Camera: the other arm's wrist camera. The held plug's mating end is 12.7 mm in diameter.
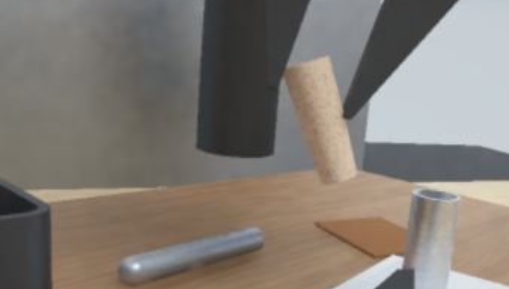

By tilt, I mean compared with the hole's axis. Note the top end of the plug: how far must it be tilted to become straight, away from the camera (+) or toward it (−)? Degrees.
4.4°
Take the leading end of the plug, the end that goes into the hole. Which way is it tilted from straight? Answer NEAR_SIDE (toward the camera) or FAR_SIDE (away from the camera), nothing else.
FAR_SIDE
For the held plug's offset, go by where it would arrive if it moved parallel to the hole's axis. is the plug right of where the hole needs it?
no
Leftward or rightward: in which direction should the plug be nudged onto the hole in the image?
Rightward
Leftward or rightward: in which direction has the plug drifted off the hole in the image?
Leftward
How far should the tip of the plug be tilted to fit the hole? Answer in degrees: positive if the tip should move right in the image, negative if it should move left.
-21.5°
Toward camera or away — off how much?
15.4 mm toward the camera.
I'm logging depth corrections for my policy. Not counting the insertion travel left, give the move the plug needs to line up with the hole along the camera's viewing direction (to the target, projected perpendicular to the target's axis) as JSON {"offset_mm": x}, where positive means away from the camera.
{"offset_mm": 15.4}
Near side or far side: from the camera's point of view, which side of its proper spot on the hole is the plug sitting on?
Near side
